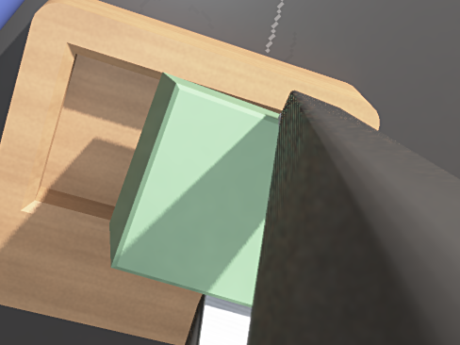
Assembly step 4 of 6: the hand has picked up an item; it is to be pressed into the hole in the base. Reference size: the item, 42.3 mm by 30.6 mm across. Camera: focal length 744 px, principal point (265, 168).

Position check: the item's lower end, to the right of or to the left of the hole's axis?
Right

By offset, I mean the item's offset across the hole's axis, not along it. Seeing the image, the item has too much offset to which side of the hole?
The right

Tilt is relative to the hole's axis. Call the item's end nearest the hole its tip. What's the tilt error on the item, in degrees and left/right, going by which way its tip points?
6° left

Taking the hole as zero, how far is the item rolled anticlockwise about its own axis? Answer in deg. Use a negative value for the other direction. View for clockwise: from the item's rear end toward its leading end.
-3

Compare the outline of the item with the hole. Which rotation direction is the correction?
Counterclockwise

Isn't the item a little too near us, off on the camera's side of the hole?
No

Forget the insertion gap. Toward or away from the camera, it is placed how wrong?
Too far away from the camera

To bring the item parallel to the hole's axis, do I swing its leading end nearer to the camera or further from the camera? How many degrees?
Nearer, 9°

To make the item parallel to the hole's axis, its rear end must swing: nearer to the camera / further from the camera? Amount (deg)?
Further, 9°

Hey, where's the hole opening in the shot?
(161, 163)

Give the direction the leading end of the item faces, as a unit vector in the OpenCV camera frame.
[-0.21, -0.19, 0.96]

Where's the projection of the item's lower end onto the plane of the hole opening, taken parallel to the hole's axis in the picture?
(236, 173)
